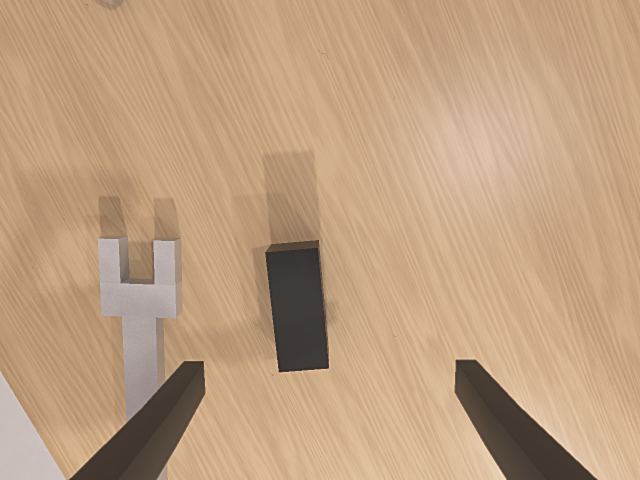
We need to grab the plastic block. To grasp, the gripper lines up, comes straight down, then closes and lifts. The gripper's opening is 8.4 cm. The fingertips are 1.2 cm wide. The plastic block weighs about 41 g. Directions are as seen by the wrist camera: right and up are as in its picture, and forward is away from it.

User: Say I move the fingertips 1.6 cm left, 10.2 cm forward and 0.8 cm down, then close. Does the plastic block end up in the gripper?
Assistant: Yes
